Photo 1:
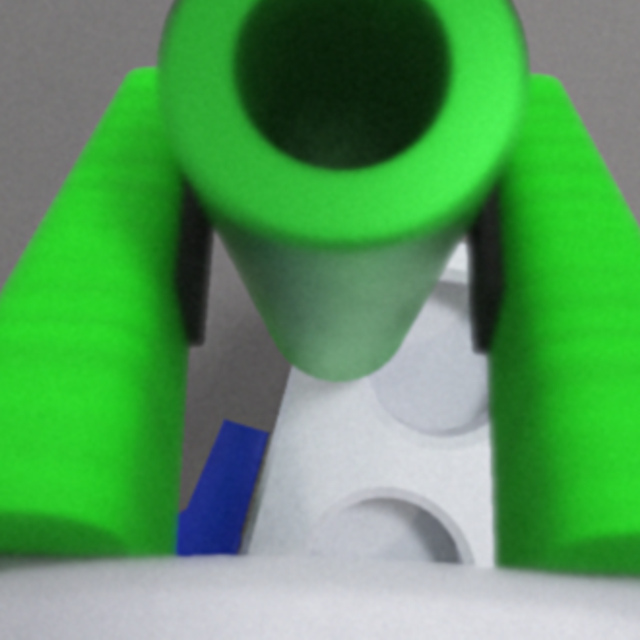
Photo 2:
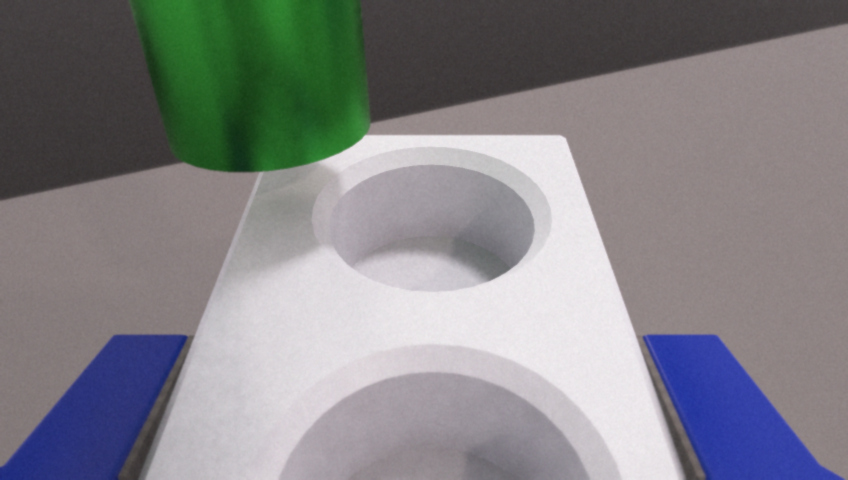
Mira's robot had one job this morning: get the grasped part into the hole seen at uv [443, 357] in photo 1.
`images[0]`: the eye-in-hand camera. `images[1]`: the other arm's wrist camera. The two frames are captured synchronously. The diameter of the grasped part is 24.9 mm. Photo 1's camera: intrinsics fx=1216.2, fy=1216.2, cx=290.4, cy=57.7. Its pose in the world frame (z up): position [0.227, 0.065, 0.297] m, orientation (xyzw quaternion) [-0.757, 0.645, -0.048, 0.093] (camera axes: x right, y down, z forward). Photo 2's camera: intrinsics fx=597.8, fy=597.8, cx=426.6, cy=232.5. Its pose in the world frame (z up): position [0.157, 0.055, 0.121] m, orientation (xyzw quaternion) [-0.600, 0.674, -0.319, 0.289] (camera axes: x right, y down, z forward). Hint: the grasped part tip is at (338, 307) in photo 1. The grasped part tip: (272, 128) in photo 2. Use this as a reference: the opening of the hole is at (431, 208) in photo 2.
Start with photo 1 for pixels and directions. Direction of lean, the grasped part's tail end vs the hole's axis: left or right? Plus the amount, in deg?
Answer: 0°
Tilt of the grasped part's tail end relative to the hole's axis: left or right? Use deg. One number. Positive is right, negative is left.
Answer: 0
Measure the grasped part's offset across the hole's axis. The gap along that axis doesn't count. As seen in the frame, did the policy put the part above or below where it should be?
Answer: Above
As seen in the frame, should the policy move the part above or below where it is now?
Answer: Below
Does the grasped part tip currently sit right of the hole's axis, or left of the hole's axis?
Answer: Left
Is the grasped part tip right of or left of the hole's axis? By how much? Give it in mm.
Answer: 19 mm left
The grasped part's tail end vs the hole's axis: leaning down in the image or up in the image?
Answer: Up
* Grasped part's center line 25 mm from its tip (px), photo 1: (338, 287)
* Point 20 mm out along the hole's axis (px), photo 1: (453, 362)
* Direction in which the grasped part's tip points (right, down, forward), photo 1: [0.03, 0.31, 0.95]
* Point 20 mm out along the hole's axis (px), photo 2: (432, 65)
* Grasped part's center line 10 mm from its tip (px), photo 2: (258, 49)
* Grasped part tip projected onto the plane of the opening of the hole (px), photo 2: (284, 193)
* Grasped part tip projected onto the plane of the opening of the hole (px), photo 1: (338, 307)
